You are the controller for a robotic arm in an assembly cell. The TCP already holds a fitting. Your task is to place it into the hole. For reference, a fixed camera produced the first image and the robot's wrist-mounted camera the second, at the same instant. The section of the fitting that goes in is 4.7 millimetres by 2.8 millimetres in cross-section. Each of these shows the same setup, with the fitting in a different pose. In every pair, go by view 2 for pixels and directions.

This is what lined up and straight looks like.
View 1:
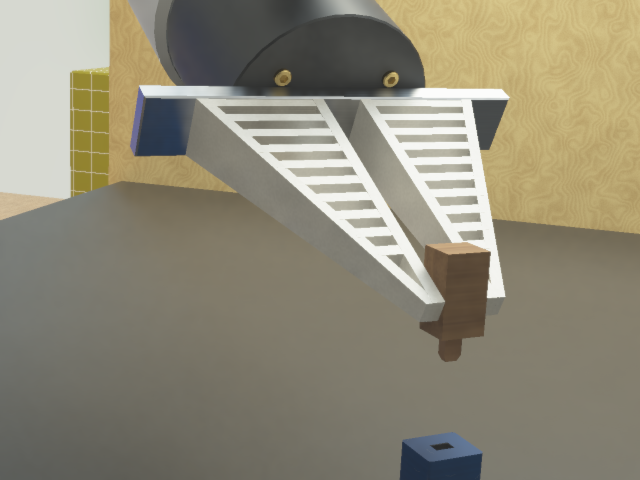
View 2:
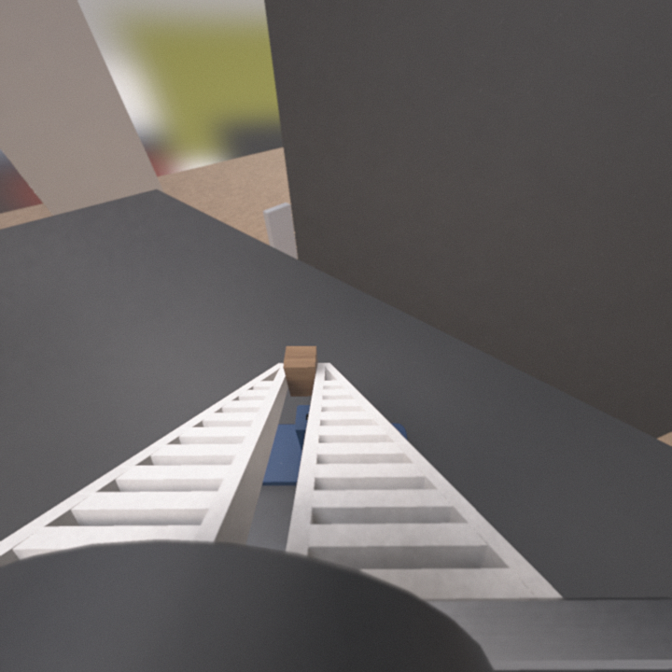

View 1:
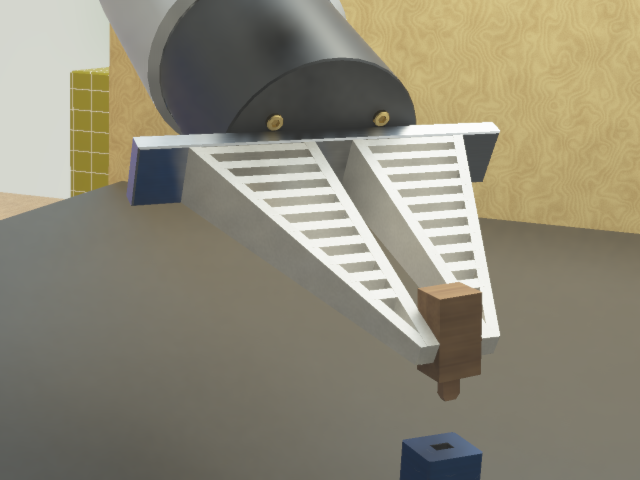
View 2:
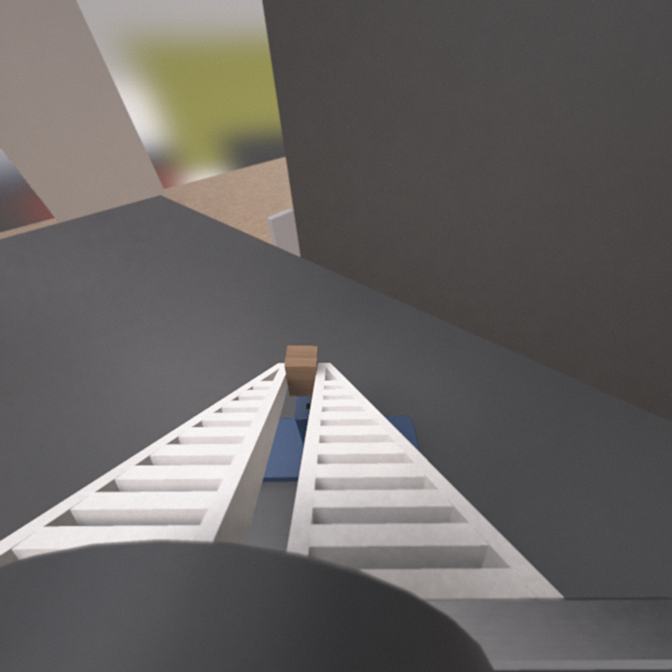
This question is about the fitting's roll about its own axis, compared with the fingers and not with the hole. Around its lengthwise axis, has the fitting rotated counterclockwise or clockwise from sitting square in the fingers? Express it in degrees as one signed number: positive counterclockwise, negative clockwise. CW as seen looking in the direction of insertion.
0
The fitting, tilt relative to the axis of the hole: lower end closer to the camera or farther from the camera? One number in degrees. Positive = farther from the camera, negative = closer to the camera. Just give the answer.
1
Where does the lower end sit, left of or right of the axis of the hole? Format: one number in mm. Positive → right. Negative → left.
-1.6
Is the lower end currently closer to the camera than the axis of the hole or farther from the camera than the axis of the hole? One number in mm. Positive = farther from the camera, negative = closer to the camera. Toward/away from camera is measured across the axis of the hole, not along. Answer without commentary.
-0.6
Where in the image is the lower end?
(305,394)
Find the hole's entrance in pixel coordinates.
(311,406)
